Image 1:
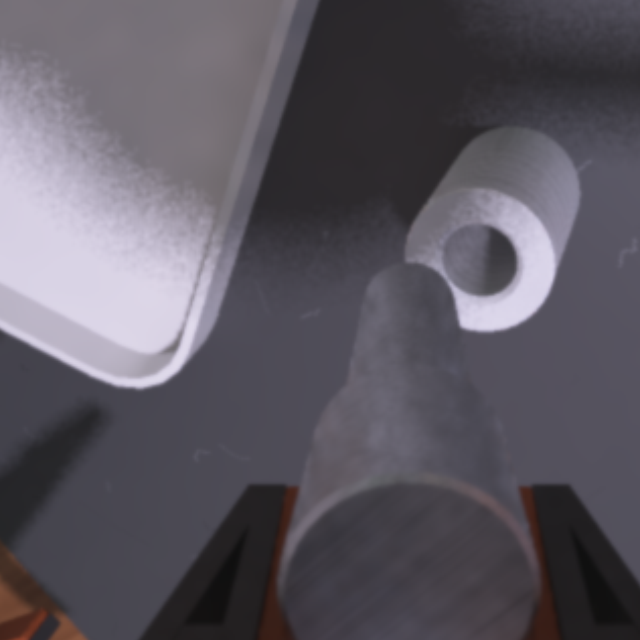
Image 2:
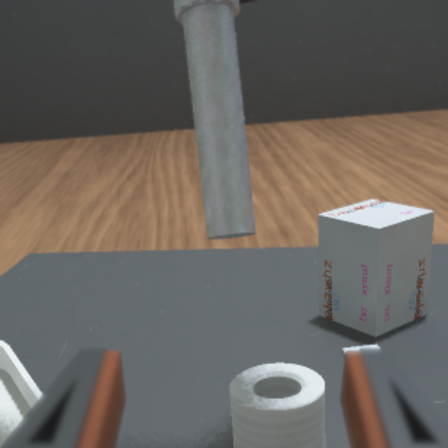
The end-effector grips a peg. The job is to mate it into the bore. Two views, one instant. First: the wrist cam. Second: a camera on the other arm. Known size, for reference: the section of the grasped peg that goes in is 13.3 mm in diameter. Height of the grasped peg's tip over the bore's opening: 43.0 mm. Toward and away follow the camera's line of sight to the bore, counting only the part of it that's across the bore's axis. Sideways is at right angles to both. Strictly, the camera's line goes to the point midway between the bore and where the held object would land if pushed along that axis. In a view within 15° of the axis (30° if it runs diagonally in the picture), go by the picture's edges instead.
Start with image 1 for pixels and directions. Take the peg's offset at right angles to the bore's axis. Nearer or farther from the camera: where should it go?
farther
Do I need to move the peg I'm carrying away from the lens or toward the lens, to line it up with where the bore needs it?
I need to move it away from the lens.
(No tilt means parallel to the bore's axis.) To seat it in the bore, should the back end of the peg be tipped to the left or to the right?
left
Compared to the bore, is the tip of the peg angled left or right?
Left.
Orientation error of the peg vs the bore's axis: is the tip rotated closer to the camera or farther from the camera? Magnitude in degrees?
20° farther
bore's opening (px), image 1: [478, 263]
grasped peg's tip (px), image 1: [409, 309]
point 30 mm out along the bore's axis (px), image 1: [438, 341]
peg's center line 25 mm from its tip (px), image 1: [409, 356]
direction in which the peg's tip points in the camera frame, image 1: [0.00, -0.40, 0.91]
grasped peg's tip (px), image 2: [231, 236]
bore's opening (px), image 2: [276, 384]
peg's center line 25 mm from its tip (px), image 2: [221, 141]
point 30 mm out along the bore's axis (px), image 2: [273, 286]
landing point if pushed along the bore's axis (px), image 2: [241, 376]
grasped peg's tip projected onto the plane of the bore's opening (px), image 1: [473, 199]
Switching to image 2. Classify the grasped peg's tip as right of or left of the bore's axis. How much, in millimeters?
10.5 mm left
